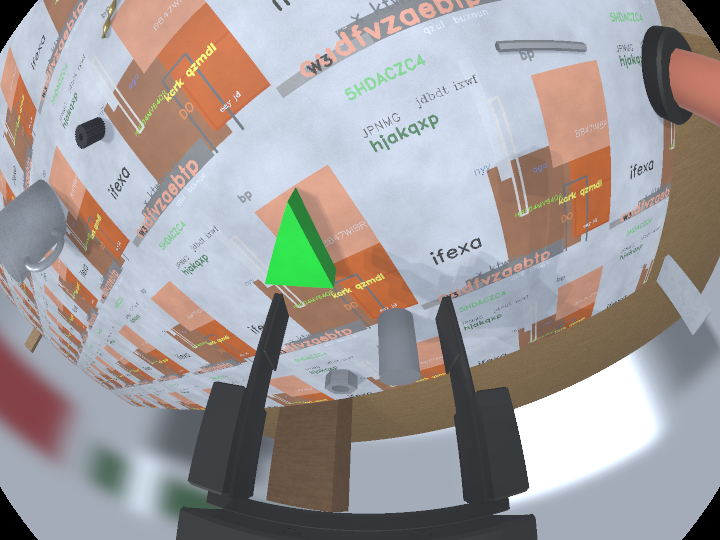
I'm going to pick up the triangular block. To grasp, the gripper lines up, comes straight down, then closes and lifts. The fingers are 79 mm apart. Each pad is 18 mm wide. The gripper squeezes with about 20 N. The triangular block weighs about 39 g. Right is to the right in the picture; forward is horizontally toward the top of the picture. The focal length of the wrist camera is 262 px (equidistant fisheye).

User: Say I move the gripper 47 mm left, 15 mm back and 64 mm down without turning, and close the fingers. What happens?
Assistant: It's held firmly, and lifts cleanly.

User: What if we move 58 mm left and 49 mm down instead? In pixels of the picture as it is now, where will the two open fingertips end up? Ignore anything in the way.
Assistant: (225, 249) and (333, 249)

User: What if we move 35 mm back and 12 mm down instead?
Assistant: (300, 327) and (423, 329)

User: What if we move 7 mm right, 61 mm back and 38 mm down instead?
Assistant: (321, 320) and (422, 321)

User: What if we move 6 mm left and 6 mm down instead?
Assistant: (277, 296) and (426, 299)
